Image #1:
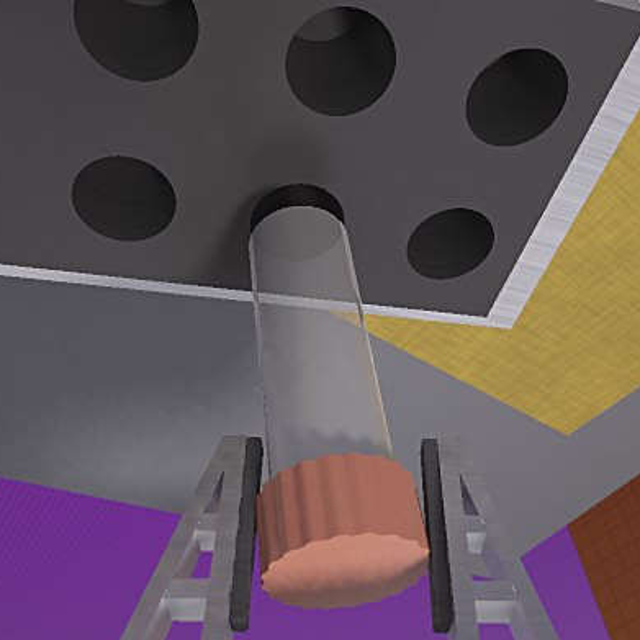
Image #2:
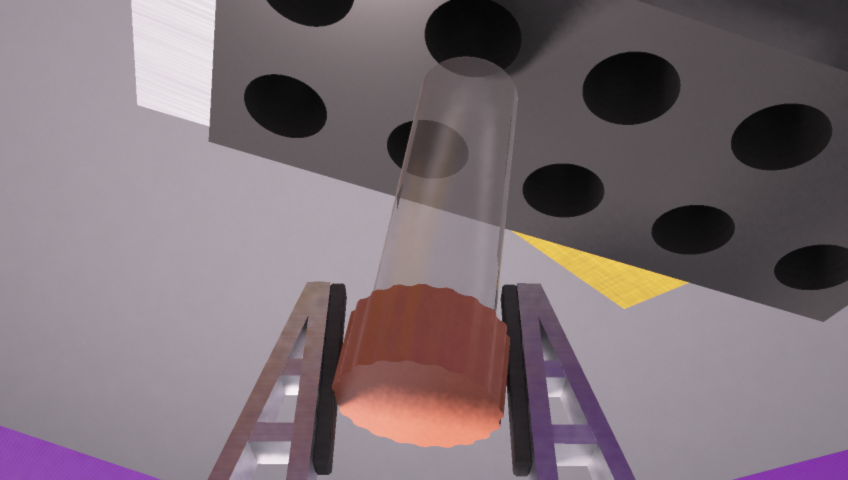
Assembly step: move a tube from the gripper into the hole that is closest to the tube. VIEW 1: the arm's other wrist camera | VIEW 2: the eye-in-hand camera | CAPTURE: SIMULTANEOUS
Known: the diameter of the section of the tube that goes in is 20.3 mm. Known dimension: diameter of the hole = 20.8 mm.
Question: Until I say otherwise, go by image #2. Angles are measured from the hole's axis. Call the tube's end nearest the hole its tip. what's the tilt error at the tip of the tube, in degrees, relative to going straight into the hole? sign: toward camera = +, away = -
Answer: -3°

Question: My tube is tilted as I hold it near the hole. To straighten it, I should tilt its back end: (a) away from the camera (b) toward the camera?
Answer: a

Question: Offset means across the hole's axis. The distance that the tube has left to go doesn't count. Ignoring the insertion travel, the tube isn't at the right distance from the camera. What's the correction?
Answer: Bring it closer to the camera.

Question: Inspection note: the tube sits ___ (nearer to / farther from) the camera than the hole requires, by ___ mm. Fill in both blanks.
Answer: Farther from, 5 mm

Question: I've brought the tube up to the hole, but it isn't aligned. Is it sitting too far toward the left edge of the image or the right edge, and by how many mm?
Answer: The right edge, 1 mm

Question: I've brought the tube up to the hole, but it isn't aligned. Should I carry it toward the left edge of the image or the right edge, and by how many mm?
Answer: The left edge, 1 mm

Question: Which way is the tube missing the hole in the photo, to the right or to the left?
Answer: It's missing it to the right.
